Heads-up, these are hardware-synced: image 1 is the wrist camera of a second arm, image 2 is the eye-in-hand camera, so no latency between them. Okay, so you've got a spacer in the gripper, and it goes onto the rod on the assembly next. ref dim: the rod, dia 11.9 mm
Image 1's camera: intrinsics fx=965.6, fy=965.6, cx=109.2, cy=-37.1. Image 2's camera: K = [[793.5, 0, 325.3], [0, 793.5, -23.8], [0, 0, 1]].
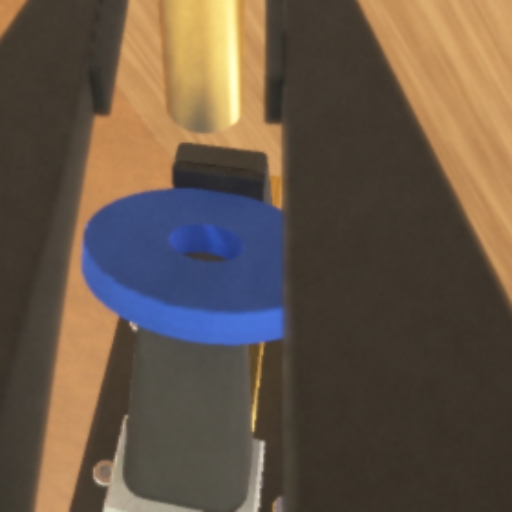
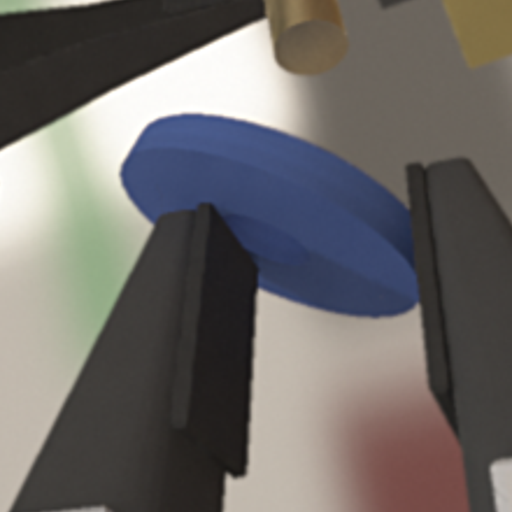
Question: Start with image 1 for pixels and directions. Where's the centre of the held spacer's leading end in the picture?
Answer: (206, 242)
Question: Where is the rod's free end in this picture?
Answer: (204, 102)
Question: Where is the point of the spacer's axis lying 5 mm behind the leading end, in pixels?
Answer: (203, 270)
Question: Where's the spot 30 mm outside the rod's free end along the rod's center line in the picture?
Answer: (207, 212)
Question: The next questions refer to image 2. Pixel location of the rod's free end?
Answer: (311, 48)
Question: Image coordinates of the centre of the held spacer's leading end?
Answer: (280, 204)
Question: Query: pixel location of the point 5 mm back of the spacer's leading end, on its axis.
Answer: (264, 239)
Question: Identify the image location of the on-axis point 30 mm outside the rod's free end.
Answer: (345, 213)
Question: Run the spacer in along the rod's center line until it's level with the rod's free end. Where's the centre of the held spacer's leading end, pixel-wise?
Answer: (260, 61)
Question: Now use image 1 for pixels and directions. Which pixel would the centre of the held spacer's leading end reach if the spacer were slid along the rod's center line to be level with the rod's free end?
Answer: (203, 145)
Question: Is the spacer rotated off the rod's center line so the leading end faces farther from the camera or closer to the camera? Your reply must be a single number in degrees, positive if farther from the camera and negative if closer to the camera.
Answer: 31
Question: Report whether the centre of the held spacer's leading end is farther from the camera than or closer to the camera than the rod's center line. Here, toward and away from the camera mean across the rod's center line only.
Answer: Closer
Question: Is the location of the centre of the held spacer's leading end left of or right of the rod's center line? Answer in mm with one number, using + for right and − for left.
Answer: -0.4
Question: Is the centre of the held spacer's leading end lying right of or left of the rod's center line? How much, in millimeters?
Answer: 0.4 mm left
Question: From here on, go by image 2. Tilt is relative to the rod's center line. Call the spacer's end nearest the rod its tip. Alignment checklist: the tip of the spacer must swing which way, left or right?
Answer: left
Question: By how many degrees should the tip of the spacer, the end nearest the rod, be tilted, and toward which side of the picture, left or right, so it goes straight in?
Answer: 30° to the left
